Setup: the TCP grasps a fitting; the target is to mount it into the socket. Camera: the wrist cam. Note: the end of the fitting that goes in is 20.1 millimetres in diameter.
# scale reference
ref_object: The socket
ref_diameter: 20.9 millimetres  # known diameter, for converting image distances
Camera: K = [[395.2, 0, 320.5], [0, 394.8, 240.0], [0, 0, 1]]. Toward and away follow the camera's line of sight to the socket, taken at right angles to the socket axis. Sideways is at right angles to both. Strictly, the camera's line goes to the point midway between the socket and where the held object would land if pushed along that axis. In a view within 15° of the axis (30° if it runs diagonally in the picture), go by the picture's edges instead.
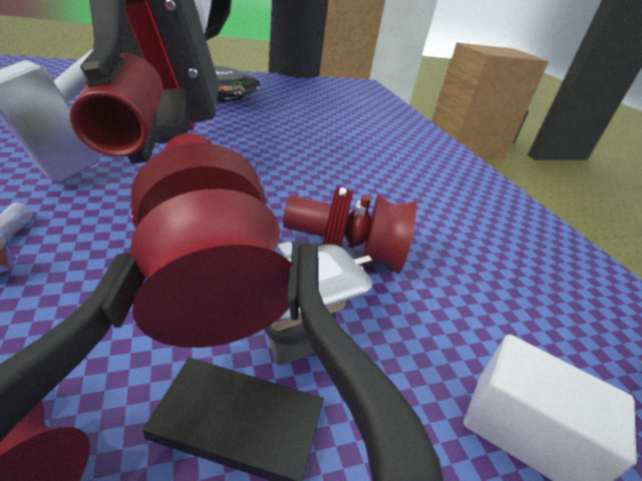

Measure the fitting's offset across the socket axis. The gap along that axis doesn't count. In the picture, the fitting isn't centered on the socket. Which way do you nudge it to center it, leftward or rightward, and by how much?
Leftward, 28.8 mm
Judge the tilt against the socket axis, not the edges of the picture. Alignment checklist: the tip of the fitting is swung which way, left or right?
left
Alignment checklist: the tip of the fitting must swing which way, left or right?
right
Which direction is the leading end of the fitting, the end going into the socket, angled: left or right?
left
